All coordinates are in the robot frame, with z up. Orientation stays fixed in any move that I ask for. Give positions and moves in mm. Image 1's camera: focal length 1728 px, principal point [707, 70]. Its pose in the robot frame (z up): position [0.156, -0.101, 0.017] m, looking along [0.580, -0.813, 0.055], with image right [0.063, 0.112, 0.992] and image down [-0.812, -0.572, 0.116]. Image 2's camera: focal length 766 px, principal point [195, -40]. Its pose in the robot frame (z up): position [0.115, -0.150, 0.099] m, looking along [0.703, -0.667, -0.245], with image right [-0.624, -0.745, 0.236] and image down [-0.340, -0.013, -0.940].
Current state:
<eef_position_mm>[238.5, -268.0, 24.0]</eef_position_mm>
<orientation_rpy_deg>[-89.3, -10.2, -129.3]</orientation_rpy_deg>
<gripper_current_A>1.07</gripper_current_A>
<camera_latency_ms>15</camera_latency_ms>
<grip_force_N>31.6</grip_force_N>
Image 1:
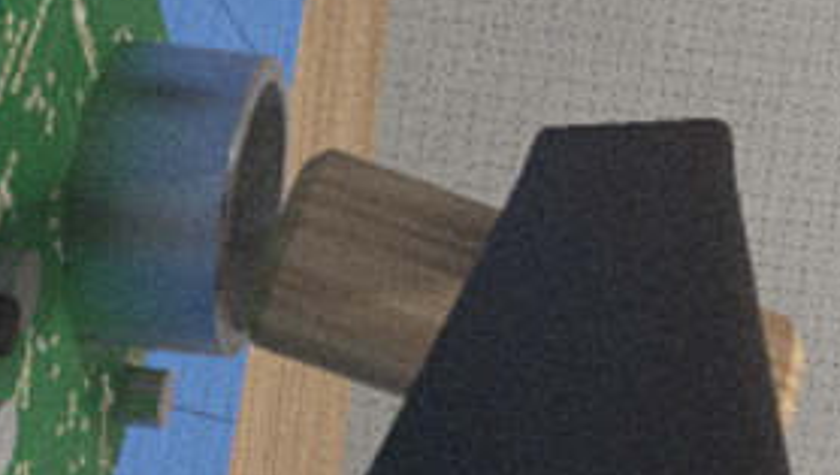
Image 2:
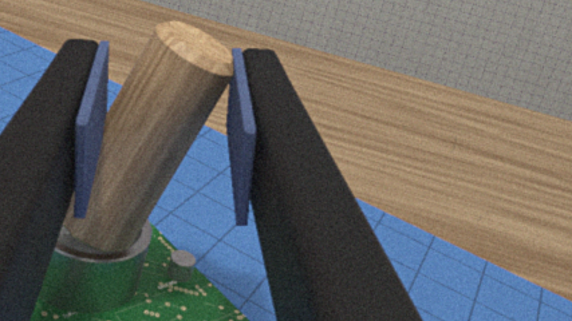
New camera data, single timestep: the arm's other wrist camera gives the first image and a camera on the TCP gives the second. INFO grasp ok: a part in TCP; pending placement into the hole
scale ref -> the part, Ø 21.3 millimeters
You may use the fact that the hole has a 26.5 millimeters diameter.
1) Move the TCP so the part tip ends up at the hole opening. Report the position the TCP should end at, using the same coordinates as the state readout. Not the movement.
[244.5, -272.3, 20.6]
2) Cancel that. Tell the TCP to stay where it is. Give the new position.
[238.5, -268.0, 24.0]
